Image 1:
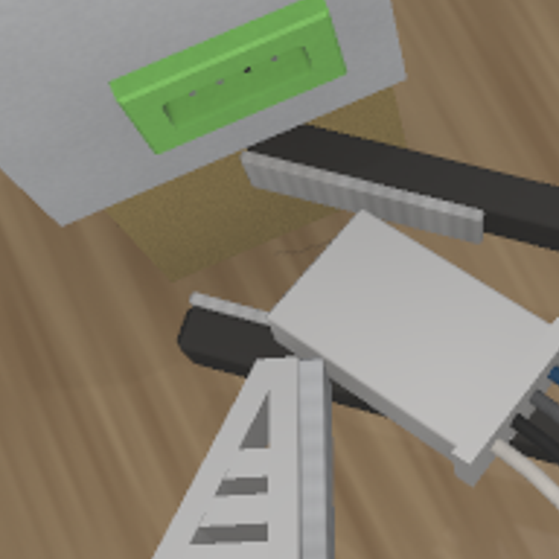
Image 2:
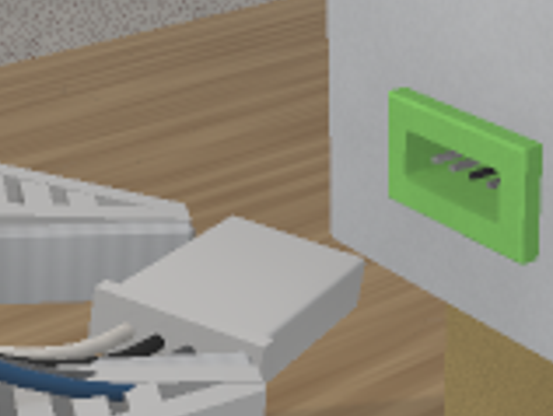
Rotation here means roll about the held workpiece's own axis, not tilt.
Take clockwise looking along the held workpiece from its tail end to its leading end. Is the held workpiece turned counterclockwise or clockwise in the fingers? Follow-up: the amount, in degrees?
3 degrees counterclockwise

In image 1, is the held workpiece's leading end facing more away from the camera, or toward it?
Away
